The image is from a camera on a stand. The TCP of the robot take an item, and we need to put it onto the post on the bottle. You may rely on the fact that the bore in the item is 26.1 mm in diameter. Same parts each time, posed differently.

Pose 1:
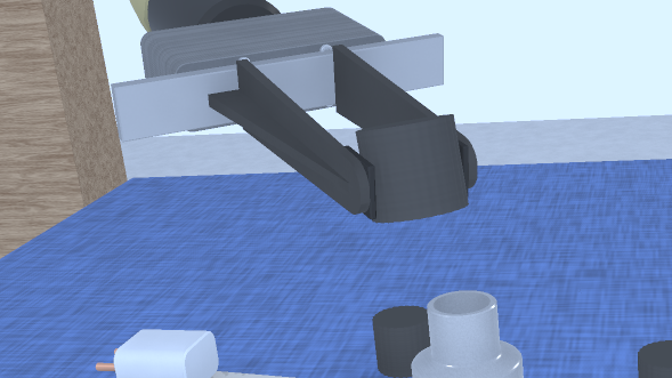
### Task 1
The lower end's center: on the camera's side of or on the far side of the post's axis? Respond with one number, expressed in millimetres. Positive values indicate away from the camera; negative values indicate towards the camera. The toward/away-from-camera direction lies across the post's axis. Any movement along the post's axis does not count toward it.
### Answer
-16
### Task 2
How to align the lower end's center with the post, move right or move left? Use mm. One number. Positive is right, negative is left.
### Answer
11
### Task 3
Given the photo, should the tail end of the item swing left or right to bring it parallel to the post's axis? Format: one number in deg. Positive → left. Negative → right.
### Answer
-5
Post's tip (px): (461, 302)

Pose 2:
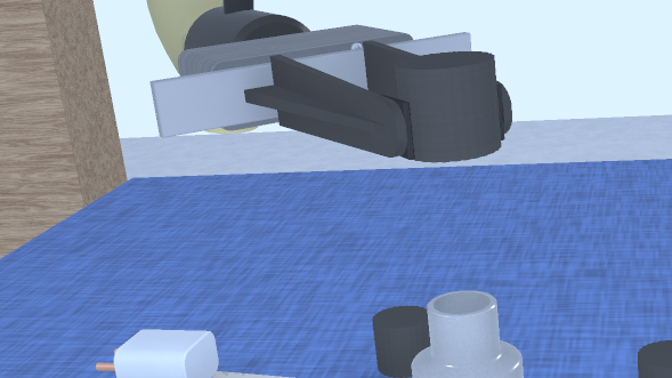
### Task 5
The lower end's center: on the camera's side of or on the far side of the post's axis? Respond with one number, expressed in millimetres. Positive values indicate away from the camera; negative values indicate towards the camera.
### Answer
-6
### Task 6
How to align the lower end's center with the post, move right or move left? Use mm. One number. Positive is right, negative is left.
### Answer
-1
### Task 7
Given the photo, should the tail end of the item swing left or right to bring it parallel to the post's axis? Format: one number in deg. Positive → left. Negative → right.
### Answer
-1
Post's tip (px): (461, 302)

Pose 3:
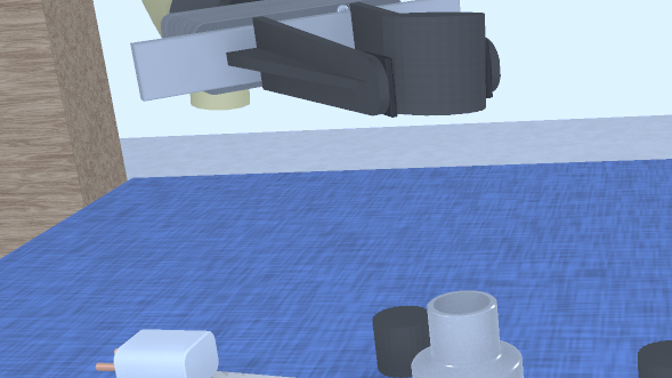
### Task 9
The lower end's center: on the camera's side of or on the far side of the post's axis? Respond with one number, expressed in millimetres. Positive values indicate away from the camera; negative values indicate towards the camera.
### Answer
-11
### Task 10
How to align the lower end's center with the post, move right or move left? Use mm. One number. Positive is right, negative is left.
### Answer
3
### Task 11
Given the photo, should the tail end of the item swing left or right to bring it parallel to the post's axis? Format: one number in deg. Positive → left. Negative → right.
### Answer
4
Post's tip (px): (461, 302)
